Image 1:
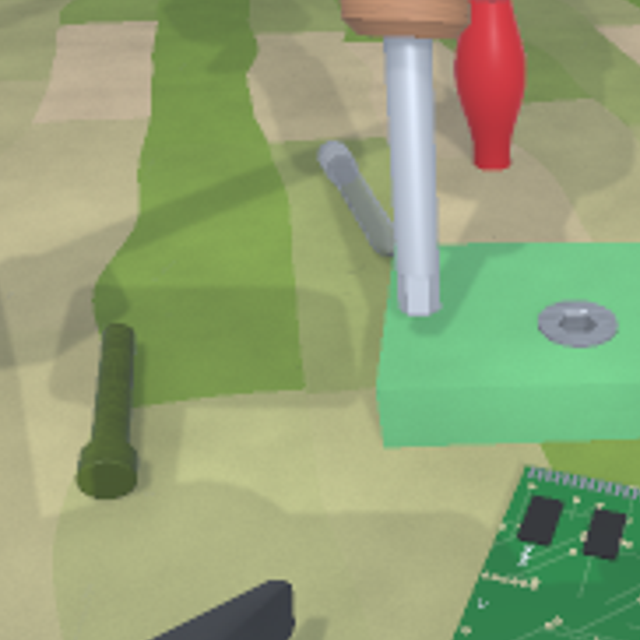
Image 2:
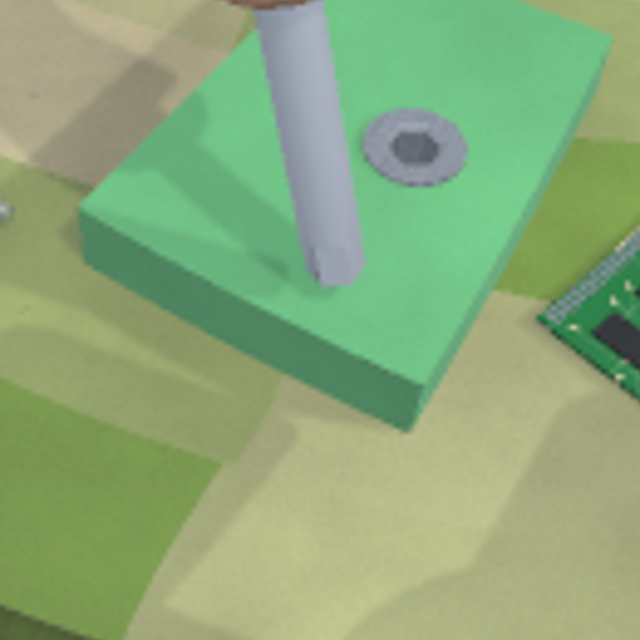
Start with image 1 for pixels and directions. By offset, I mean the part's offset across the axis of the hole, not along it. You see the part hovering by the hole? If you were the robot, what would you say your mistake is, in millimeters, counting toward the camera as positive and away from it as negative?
+5 mm

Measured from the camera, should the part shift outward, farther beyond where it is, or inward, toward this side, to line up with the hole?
Outward

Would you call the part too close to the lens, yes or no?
Yes

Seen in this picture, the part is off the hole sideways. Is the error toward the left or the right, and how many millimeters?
Toward the left, 39 mm

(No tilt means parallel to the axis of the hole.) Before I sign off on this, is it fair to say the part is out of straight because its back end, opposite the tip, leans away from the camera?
Yes

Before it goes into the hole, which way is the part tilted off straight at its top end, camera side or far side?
Far side
